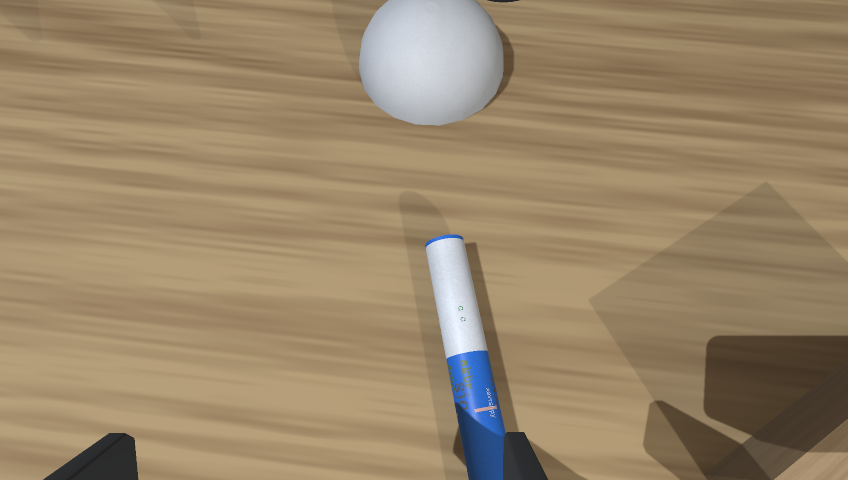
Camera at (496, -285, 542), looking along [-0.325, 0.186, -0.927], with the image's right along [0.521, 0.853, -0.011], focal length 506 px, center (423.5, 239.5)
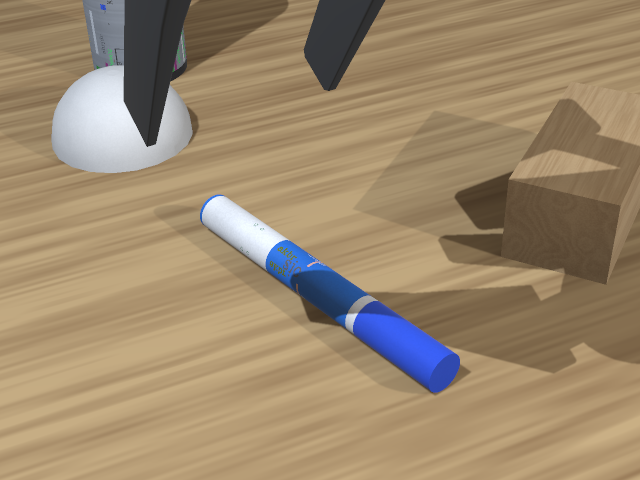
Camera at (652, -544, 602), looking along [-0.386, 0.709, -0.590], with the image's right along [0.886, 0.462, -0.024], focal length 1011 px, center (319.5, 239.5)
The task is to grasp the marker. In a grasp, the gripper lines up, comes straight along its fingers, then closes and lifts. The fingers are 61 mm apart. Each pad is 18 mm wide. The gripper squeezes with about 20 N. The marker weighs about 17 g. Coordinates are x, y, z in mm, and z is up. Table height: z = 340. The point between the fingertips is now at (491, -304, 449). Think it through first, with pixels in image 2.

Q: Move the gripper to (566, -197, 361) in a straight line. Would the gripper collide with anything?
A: Path of the gripper's tip: (232, 97) to (536, 210)
Height above the table: 109 mm to 21 mm
After 118 mm, a finger hits the wooden block at (545, 179).
Answer: Yes.
